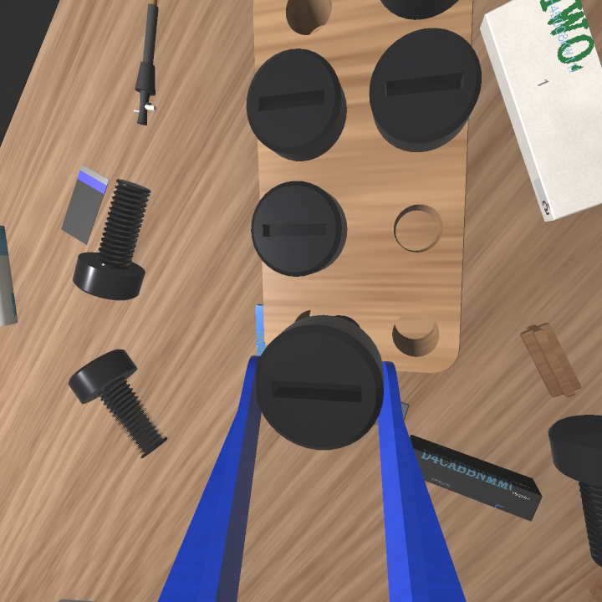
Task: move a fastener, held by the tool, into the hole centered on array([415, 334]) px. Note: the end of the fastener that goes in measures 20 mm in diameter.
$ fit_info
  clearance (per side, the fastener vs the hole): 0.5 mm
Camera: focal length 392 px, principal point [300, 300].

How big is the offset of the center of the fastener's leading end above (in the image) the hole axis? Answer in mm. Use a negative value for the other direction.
0.5
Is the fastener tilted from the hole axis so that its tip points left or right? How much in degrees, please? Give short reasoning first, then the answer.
Tip at [341, 336]
50 mm back along its center line: [324, 372]
If it were straight, that would be at [316, 371]
The difference has a component of 7.4 px right
At about 3.01 px/mm, that's 7.4 / 3.01 = 2.5 mm
Its back end leans asin(2.5 / 50) = 3° that way, so its tip points left
=> 3° left
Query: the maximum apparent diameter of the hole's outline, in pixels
47
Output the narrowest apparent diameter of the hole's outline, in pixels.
44
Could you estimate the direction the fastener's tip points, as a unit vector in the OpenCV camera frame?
[0.21, -0.15, 0.97]
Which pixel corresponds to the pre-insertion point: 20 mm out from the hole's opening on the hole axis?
[416, 345]
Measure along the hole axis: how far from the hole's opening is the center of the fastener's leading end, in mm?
Can't tell exactly from nearly end-on: about 1 to 21 mm. A side view would settle it.
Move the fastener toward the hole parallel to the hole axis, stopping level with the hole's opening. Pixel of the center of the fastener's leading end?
[345, 329]
